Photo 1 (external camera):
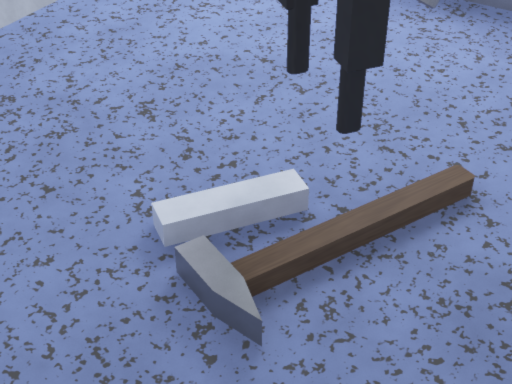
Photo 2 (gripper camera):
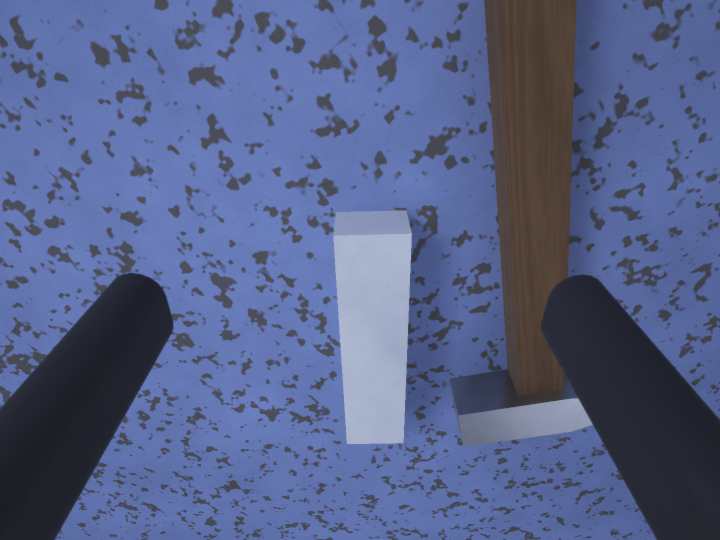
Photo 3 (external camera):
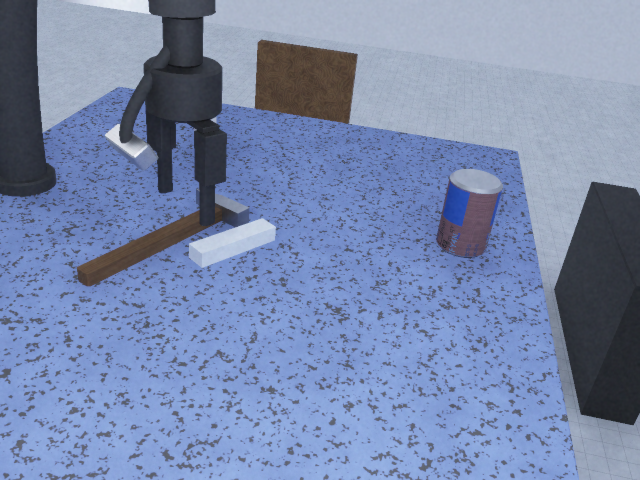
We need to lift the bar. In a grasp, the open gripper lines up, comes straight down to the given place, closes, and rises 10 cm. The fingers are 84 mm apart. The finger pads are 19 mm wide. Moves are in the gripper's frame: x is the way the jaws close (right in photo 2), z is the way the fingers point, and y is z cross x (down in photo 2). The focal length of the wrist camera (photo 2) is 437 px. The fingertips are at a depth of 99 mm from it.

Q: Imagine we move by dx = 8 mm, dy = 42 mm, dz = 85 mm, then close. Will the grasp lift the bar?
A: Yes.

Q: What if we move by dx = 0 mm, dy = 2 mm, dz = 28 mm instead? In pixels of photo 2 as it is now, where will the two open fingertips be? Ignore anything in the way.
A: [209, 253] and [505, 255]

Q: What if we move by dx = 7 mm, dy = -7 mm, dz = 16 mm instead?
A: [216, 246] and [555, 247]
